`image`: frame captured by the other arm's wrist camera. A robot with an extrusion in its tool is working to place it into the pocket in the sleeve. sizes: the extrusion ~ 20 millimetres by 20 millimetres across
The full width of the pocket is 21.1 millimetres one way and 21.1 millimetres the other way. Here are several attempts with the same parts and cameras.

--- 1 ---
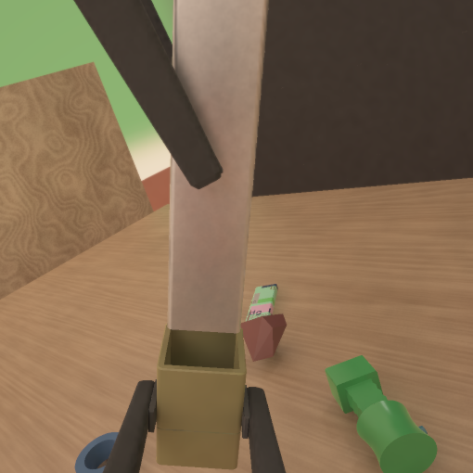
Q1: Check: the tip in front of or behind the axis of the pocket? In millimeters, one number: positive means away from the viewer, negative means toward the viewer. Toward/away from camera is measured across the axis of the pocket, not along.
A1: 0
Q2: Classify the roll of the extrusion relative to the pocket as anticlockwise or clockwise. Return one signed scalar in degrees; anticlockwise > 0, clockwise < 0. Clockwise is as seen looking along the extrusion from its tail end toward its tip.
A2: 0
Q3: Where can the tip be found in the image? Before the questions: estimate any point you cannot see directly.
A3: (204, 312)
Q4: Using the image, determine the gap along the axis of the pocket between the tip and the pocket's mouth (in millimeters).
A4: 11 mm

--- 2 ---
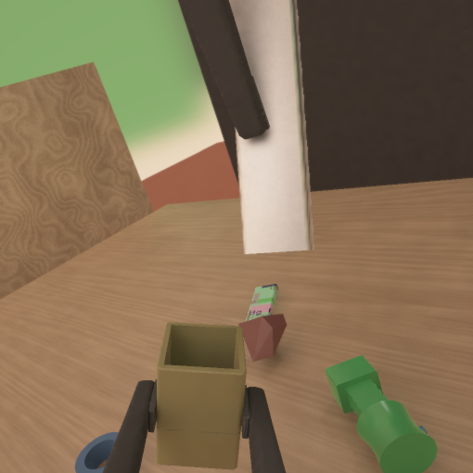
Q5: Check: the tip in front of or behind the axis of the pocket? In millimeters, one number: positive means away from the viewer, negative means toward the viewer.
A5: 19
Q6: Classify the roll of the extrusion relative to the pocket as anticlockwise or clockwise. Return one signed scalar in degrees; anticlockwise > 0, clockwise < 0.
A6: -15
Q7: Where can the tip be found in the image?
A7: (280, 251)
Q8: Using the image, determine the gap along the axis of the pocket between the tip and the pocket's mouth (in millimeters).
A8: 25 mm

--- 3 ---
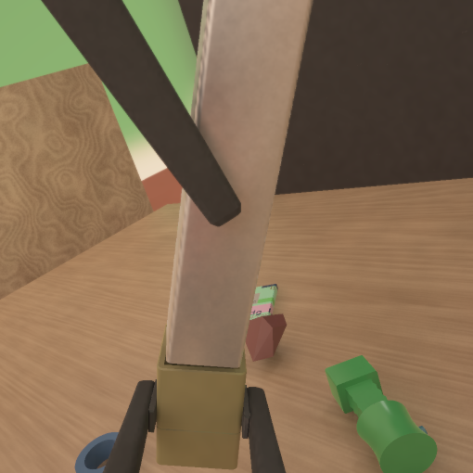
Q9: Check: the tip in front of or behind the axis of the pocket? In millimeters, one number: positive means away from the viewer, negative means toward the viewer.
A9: -7
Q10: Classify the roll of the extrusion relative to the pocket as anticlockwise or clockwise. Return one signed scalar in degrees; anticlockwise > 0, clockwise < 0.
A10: 6
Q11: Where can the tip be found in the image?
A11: (201, 342)
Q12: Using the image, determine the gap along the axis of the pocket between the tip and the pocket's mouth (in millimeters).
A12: 5 mm

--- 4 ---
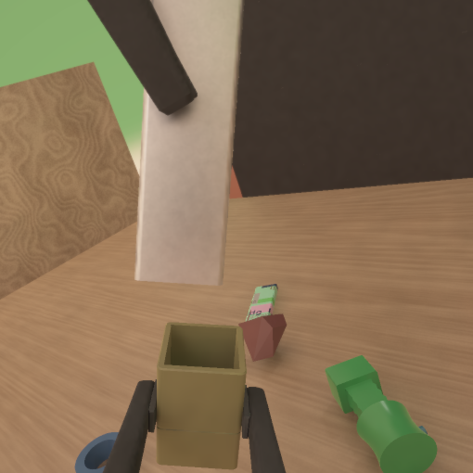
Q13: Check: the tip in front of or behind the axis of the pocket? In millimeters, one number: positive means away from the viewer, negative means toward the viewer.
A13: -15
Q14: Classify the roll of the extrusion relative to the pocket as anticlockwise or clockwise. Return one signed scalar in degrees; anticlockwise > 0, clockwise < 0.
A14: 3
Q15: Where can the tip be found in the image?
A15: (179, 274)
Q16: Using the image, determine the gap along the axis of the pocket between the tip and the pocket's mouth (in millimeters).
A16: 30 mm

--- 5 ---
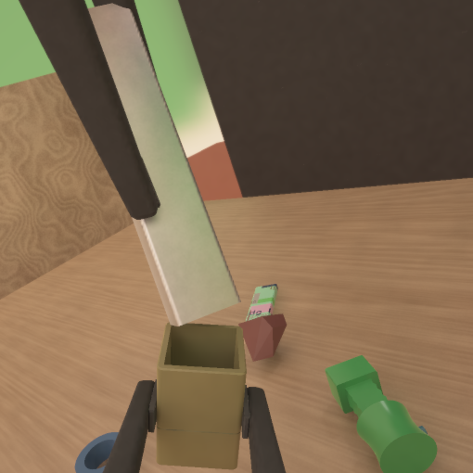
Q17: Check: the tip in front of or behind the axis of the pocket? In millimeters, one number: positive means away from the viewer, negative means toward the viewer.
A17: 5
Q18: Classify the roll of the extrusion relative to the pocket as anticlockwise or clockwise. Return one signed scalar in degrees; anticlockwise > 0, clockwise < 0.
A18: 17
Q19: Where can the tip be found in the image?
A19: (204, 313)
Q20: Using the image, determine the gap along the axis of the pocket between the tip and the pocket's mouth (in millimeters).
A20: 8 mm

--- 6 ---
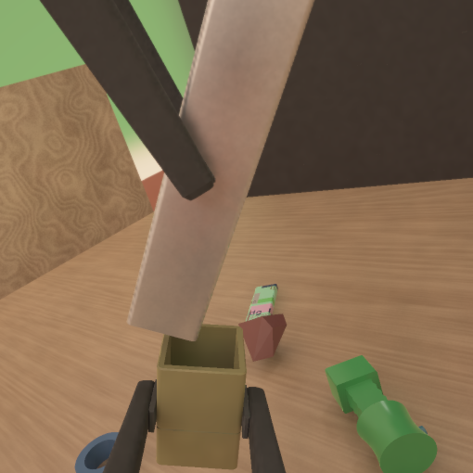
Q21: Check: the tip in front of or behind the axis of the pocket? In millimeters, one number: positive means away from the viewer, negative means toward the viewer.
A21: 0
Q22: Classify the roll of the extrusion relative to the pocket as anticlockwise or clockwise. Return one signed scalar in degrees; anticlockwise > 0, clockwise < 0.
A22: 0
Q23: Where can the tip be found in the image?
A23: (165, 312)
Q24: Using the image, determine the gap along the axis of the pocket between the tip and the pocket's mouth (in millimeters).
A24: 11 mm

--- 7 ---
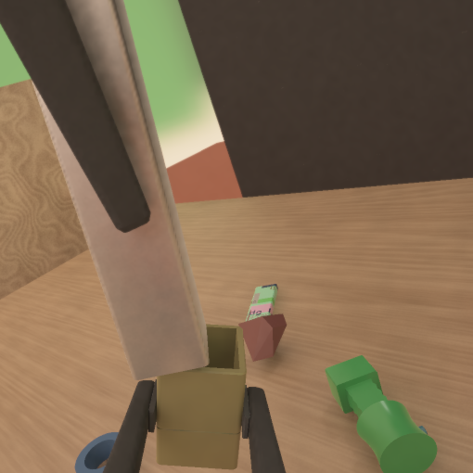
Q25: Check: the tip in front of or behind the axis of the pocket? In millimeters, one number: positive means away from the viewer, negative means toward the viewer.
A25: -11
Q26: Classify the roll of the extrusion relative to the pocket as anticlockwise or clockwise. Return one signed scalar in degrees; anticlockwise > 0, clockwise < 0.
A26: 4
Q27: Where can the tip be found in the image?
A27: (171, 350)
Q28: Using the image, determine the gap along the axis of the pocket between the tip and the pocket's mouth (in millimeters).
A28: 6 mm

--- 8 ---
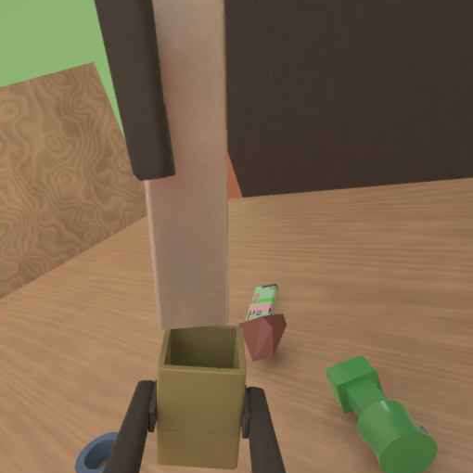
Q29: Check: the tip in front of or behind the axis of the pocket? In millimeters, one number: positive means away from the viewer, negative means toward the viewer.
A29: 3
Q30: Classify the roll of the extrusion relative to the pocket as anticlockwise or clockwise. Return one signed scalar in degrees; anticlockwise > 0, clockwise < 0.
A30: 7
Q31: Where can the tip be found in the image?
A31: (191, 306)
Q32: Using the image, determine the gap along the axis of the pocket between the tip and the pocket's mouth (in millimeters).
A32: 11 mm
